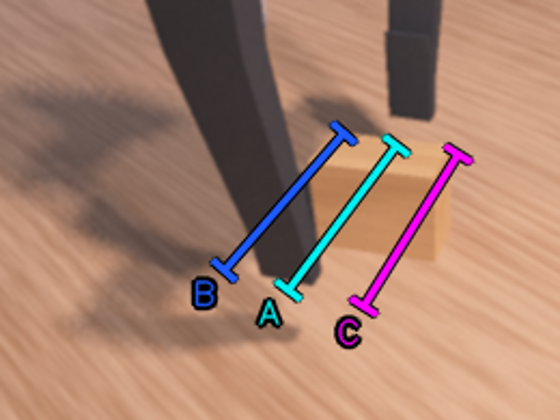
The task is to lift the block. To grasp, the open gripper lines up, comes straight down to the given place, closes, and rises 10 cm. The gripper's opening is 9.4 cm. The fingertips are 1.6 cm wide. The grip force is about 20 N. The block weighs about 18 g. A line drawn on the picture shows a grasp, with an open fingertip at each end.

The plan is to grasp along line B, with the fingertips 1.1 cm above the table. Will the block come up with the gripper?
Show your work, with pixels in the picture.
Open fingertips: [224, 270] and [343, 133]
Way in: clear.
Between the pads: nothing. They close 0.6 cm to the side of it.
Answer: No.
